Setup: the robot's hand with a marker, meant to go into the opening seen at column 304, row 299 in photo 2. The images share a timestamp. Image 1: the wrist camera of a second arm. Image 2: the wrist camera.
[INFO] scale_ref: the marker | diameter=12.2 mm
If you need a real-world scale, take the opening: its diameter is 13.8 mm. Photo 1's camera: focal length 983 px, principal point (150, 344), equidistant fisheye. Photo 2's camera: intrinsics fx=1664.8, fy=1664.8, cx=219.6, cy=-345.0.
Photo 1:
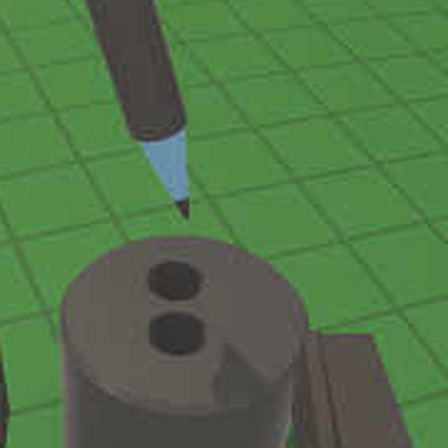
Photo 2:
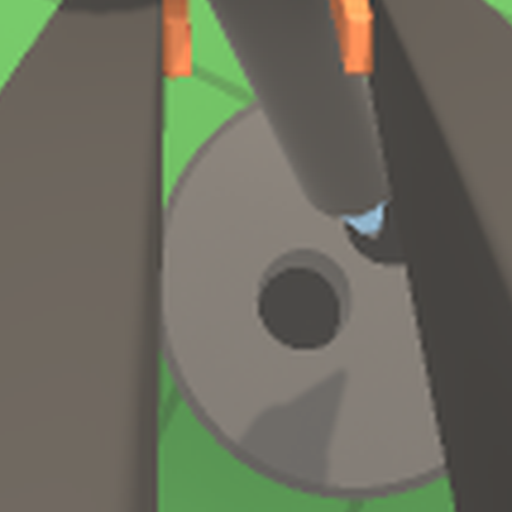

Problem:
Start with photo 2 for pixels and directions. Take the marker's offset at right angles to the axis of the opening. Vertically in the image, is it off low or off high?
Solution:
High
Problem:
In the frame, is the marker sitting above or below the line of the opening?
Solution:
Above
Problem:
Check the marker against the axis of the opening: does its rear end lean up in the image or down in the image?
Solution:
Up
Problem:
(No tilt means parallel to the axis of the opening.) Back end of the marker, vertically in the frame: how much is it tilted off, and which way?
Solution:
13°, up
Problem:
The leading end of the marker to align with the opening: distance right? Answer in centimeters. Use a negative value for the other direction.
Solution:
-0.9
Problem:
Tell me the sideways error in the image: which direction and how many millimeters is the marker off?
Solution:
Right, 9 mm
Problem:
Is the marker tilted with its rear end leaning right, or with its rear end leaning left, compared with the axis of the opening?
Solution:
Left
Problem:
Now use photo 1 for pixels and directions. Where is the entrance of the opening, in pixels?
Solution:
(177, 333)
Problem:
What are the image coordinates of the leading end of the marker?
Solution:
(186, 216)
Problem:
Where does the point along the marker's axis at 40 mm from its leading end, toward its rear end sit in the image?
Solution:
(137, 59)
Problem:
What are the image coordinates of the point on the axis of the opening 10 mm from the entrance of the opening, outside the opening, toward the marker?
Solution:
(180, 301)
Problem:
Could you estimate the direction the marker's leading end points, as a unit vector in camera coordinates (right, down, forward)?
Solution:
[0.25, 0.67, 0.70]
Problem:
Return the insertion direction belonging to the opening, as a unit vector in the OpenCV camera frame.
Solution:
[-0.04, 0.69, 0.73]
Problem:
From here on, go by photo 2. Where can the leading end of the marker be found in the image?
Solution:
(374, 234)
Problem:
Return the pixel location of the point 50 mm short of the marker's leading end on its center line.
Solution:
(311, 87)
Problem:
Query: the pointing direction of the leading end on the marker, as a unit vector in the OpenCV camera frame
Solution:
[0.21, 0.59, 0.78]
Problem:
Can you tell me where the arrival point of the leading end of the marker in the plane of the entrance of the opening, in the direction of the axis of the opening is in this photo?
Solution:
(364, 249)
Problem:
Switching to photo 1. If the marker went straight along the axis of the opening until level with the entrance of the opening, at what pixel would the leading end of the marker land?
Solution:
(179, 298)
